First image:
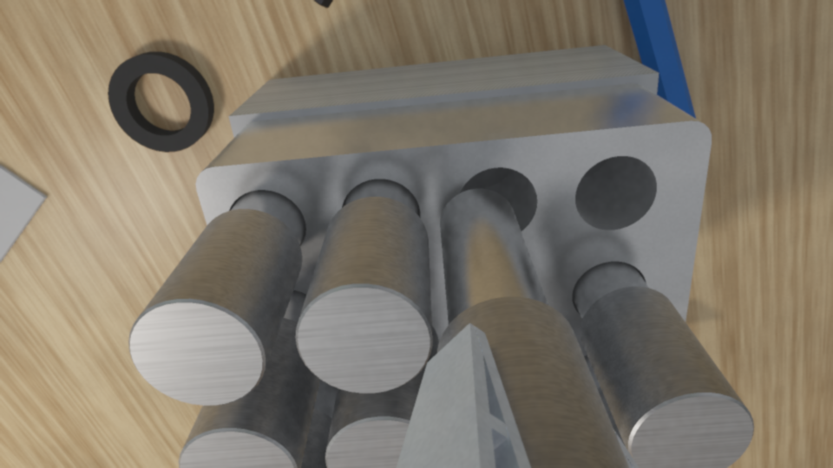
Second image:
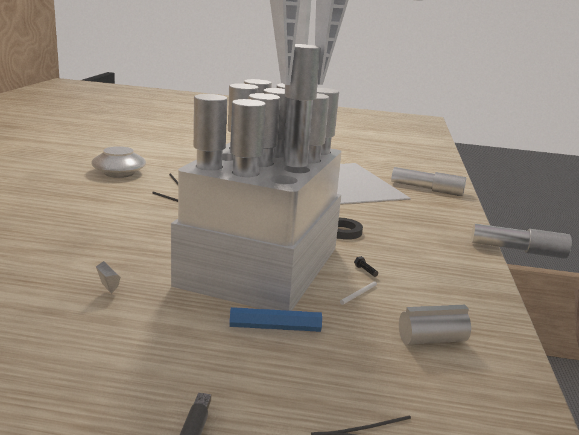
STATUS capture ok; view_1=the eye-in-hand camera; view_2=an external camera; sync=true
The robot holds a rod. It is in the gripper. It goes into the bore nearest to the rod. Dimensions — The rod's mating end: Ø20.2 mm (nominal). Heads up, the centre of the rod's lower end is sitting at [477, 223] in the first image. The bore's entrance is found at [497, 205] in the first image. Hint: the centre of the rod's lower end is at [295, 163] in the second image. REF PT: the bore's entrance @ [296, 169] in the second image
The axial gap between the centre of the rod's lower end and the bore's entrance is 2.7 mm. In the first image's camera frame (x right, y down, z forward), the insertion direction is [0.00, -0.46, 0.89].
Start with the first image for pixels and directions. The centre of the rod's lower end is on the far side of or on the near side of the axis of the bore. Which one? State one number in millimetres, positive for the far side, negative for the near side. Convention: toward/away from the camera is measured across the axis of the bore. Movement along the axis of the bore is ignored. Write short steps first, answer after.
The first image: tip at [477, 223], bore at [497, 205]
The second image: tip at [295, 163], bore at [296, 169]
Let g be the gap along the axis, d the offset away from the first image's camera, and s the offset to the right in the first image
s ≈ -6.3 mm
In the first image it looks 3.1 mm out along the axis: 0.43 g + 0.9 d + 0.04 s = 3.1
In the second image it looks 4.5 mm out along the axis: 0.96 g + 0.03 d - 0.29 s = 4.5
Solving: g = 2.7 mm, d = 2.4 mm
Answer: 2.4
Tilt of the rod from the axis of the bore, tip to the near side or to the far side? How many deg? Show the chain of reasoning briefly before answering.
If it were straight, the rod would be seen about 27° from end-on
It's seen about 27° from end-on
Its rear end leans 27 - 27 = 0°
Answer: 0 degrees
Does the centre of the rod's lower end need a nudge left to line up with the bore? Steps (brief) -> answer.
Tip at [477, 223], bore at [497, 205]
Gap along the axis ≈ 2.7 mm
Pushed straight in, it lands at [476, 219]
Its miss has a component of 23.5 px left
Scale that way ≈ 3.73 px/mm
Offset = 23.5 / 3.73 = 6.3 mm
Answer: No
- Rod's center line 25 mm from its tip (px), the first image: [488, 271]
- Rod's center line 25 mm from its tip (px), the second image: [297, 133]
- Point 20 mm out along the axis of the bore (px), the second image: [298, 145]
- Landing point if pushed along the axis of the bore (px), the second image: [294, 166]
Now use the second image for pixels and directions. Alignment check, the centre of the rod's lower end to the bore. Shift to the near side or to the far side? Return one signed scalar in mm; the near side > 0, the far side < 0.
6.6
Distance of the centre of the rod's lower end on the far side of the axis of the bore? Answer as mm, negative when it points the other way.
6.6
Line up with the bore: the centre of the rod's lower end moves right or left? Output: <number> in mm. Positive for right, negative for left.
1.7
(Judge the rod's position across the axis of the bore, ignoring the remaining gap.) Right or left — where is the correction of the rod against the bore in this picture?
Right
